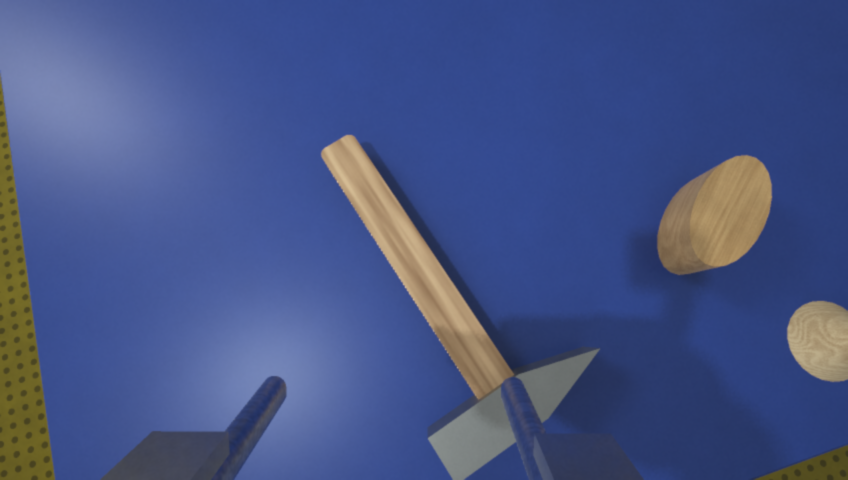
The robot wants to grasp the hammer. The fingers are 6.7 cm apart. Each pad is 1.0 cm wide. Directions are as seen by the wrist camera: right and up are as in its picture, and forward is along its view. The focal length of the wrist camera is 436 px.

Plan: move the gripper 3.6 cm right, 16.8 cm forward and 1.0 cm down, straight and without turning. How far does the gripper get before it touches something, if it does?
About 15.4 cm

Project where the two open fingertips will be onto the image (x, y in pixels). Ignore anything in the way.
(414, 321) and (510, 321)

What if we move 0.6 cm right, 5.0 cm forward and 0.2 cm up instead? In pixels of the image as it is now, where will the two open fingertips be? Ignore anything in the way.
(338, 345) and (494, 346)

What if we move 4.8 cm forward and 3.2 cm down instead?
(322, 424) and (480, 425)

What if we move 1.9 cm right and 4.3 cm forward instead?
(364, 354) and (527, 354)

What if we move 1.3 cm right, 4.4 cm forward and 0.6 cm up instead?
(352, 339) and (514, 339)

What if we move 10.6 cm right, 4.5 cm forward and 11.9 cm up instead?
(575, 68) and (736, 68)

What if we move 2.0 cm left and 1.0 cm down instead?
(224, 422) and (438, 423)

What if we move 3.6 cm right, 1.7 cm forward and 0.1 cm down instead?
(404, 374) and (595, 375)
